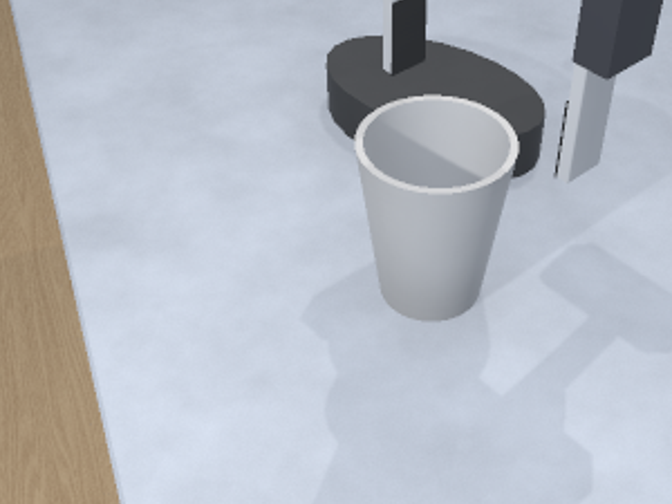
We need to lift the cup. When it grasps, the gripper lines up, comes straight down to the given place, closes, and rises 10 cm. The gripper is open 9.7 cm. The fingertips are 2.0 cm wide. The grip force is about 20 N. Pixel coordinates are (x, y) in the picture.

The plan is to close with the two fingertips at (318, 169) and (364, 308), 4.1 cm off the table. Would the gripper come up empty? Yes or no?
Yes
